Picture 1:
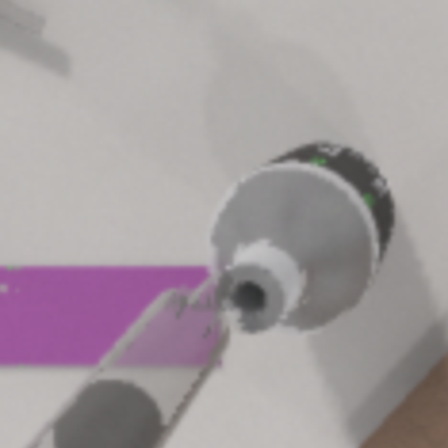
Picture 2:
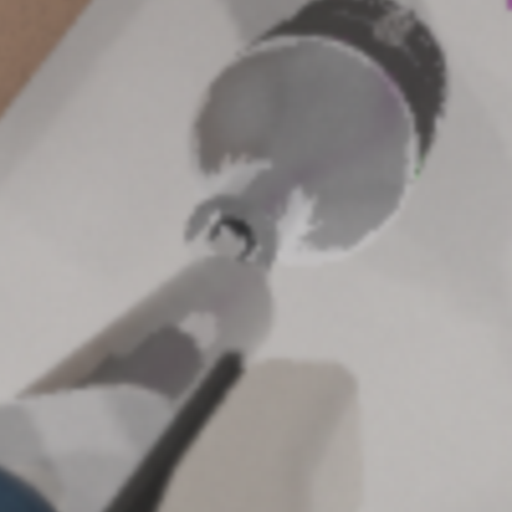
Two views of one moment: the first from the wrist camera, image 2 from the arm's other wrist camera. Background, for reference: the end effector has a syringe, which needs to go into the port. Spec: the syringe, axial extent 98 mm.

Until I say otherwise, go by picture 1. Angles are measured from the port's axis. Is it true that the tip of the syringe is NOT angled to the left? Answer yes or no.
yes
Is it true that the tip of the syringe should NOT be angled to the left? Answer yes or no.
no
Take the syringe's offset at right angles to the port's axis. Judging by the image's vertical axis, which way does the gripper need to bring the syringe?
Down
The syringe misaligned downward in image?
No
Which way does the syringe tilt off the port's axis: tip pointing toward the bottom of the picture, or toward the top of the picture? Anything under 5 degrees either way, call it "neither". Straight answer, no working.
up
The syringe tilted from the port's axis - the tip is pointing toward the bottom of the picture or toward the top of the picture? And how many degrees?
up, 7 degrees
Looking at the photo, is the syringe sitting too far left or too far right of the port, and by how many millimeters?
Too far left, 2.8 mm
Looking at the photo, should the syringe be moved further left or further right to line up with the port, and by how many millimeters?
Further right, 2.8 mm
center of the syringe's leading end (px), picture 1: [222, 284]
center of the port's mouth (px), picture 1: [249, 299]
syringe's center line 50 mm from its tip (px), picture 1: [118, 421]
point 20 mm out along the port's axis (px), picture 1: [224, 327]
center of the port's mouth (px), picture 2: [231, 240]
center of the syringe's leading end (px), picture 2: [251, 278]
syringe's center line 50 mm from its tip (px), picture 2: [150, 378]
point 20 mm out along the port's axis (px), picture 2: [190, 291]
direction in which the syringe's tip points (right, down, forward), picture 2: [-0.08, -0.23, 0.97]
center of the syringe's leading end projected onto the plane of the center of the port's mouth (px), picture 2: [259, 266]
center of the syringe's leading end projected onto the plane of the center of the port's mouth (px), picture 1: [228, 278]
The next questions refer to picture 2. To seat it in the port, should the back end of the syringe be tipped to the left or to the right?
left
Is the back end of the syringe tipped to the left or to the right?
right
